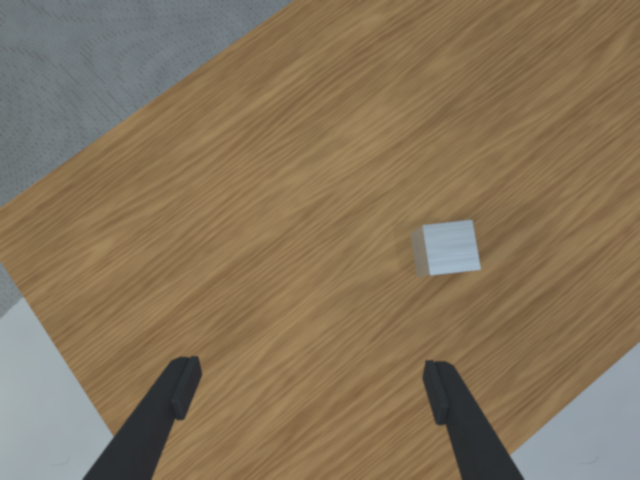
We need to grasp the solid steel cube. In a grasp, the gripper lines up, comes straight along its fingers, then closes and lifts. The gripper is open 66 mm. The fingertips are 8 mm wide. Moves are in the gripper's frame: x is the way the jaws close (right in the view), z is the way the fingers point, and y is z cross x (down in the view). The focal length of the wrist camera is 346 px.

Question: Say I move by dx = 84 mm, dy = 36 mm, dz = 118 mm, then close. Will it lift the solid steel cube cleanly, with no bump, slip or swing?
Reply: Yes.

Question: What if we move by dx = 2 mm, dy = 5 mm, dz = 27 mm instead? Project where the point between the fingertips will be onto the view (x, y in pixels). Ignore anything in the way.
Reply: [319, 321]

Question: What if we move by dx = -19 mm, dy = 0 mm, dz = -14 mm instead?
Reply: [237, 405]

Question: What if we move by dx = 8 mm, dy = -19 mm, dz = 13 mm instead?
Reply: [337, 288]

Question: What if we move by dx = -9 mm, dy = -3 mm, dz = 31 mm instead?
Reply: [291, 294]
